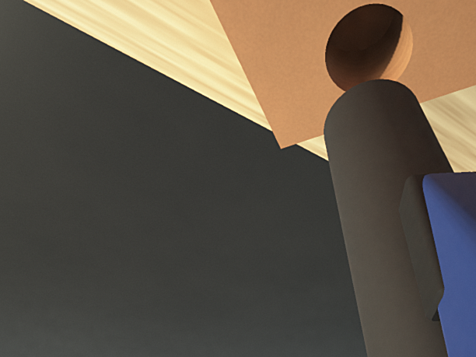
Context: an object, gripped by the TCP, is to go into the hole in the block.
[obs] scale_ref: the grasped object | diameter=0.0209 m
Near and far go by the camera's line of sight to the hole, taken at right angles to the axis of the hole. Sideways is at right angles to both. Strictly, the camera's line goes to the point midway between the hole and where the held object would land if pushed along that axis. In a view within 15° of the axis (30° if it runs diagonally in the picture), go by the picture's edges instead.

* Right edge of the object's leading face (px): (420, 108)
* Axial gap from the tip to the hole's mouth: 32.7 mm
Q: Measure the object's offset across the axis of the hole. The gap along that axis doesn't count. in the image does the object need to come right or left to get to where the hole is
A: right
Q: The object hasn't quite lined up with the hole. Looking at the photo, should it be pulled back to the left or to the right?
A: It should be pulled back to the right.
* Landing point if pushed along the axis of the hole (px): (354, 54)
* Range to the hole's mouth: 11.7 cm
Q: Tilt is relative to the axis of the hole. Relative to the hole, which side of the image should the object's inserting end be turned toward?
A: Right
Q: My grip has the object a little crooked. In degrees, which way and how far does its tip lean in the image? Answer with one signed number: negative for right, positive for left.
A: 3°
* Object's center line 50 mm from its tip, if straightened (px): (420, 341)
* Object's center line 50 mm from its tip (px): (441, 335)
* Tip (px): (371, 127)
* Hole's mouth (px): (368, 53)
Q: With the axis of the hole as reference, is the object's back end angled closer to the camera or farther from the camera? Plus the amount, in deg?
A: Closer, 1°
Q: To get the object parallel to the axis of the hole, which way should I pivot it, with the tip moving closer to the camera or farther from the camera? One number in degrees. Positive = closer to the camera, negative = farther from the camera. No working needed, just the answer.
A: +1
